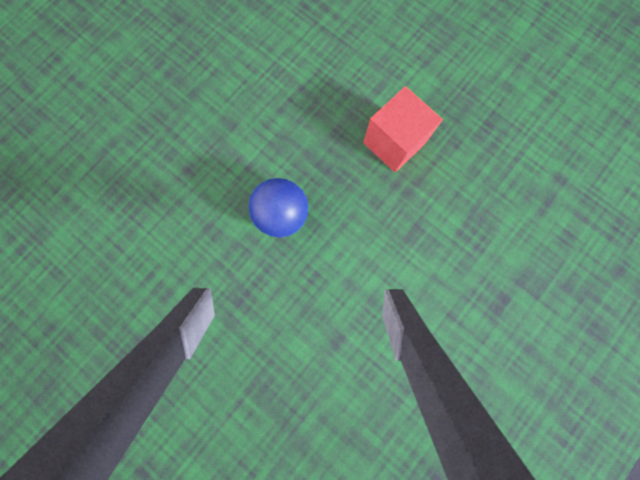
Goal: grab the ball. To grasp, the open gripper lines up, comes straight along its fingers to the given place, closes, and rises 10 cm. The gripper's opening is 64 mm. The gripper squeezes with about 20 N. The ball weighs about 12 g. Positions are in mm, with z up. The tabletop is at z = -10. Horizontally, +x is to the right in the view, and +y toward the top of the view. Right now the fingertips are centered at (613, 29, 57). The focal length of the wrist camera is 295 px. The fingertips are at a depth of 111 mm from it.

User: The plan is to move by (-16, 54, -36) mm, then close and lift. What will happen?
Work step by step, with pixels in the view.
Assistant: Open fingertips: (213, 192) and (335, 193)
Their height above the table: 31 mm
Way in: clear.
The fingers overlap it by 5 mm from their tips.
They meet a corner or a slope.
That's too steep for friction to hold.
Answer: It slips out of the fingers as they lift.

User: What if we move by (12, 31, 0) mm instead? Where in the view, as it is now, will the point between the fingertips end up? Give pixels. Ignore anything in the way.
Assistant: (328, 220)

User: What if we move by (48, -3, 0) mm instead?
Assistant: (427, 310)

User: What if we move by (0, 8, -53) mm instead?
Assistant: (304, 281)

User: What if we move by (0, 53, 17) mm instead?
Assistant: (295, 147)

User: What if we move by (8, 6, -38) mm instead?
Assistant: (320, 285)

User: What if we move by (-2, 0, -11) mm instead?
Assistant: (294, 300)

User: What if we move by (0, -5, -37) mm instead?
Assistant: (303, 307)
